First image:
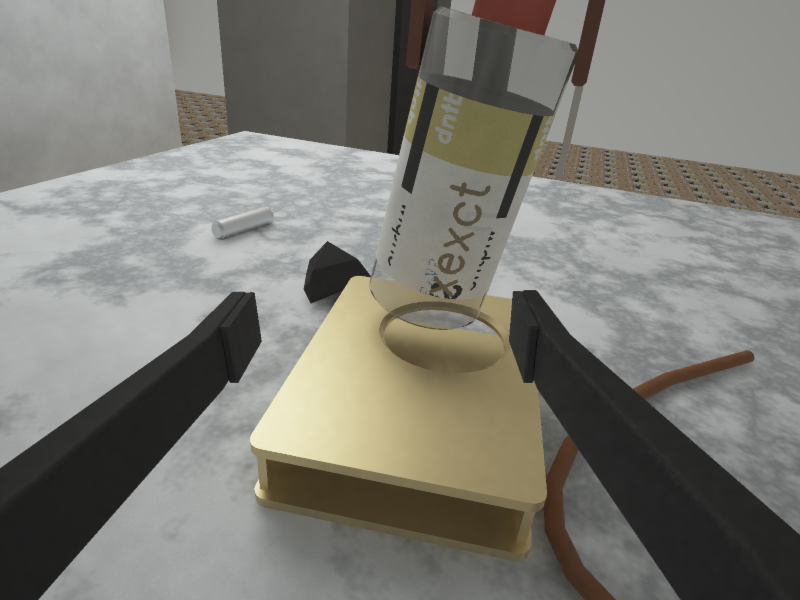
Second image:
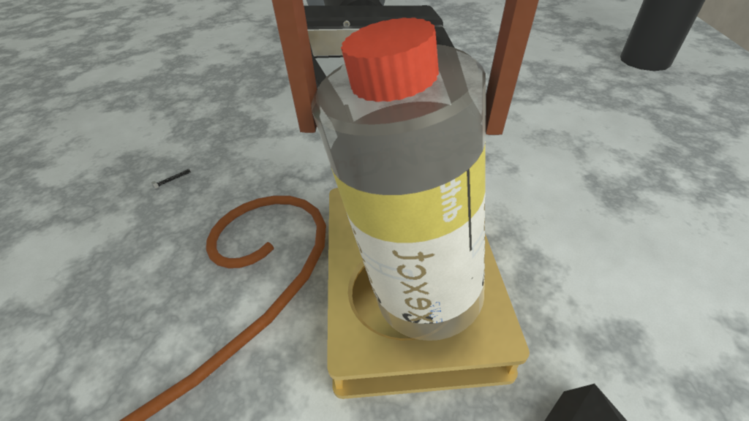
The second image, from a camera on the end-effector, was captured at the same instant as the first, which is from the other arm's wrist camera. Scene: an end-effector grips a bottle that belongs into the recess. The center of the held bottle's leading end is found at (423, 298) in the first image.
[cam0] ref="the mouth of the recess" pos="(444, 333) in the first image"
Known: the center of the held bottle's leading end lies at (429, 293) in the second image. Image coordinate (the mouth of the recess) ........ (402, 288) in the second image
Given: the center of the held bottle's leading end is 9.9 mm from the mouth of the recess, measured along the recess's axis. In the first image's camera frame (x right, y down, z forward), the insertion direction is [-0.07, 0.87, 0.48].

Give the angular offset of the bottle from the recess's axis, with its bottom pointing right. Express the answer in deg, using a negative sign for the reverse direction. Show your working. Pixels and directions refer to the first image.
Bottom at (423, 298)
50 mm back along its center line: (456, 193)
If it were straight, that would be at (435, 188)
The difference has a component of 20.7 px right
At about 2.53 px/mm, that's 20.7 / 2.53 = 8.2 mm
Its rear end leans asin(8.2 / 50) = 9° that way, so its bottom points left
So: -9

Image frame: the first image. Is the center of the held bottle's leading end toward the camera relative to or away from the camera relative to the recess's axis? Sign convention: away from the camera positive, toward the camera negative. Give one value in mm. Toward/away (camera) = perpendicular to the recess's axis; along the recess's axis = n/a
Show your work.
The first image: bottom at (423, 298), recess at (444, 333)
The second image: bottom at (429, 293), recess at (402, 288)
Let g be the gap along the axis, d the offset away from the first image's camera, and s the offset to the right in the first image
s ≈ -10.8 mm
In the first image it looks 14.0 mm out along the axis: 0.85 g + 0.53 d + 0.02 s = 14.0
In the second image it looks -1.2 mm out along the axis: 0.56 g - 0.81 d - 0.19 s = -1.2
Solving: g = 9.9 mm, d = 10.9 mm
So: 10.9

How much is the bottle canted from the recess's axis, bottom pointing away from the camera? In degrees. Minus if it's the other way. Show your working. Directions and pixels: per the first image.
If it were straight, the bottle would be seen about 62° from end-on
It's seen about 60° from end-on
Its rear end leans 62 - 60 = 2° toward the camera, so its bottom points away from the camera
So: 2
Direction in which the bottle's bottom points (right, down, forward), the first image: [-0.23, 0.83, 0.51]
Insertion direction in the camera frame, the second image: [0.02, 0.71, 0.70]
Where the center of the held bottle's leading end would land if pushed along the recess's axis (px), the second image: (428, 304)
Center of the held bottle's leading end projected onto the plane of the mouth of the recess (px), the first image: (421, 317)
